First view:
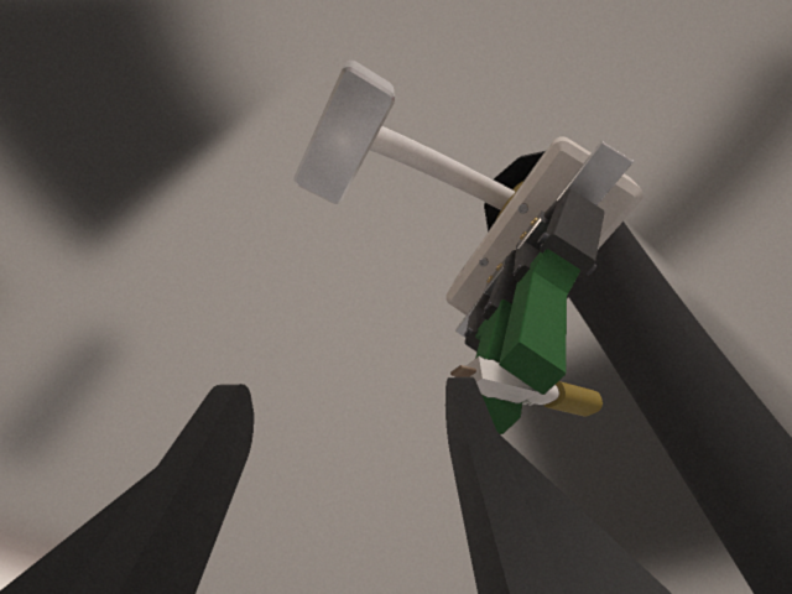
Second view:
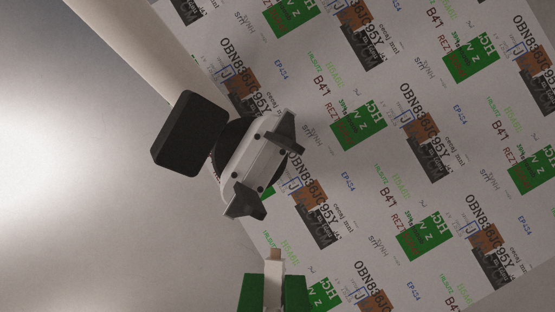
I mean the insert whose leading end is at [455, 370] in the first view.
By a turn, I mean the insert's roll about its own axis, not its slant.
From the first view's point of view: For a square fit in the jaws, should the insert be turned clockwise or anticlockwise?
Anticlockwise
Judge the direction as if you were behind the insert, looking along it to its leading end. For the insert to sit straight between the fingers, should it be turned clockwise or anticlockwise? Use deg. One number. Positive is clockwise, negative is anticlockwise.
15.7
